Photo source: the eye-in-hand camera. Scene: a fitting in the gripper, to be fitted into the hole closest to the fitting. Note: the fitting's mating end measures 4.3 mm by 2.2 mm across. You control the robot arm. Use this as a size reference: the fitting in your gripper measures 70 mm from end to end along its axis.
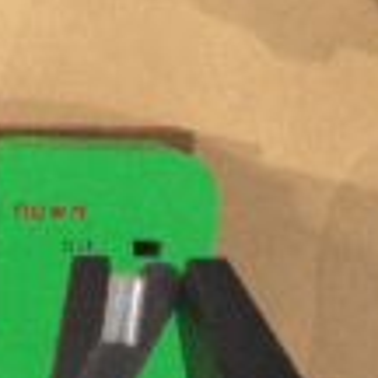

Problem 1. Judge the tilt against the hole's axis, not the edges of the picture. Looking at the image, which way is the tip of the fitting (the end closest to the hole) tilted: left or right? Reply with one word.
right
